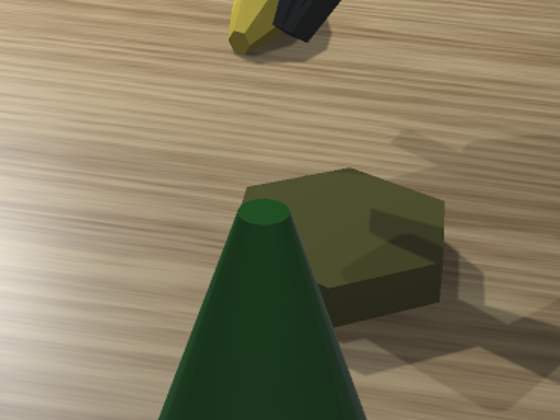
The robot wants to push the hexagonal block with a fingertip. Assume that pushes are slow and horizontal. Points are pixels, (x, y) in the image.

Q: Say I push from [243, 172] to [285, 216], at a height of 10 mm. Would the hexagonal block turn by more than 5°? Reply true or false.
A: true
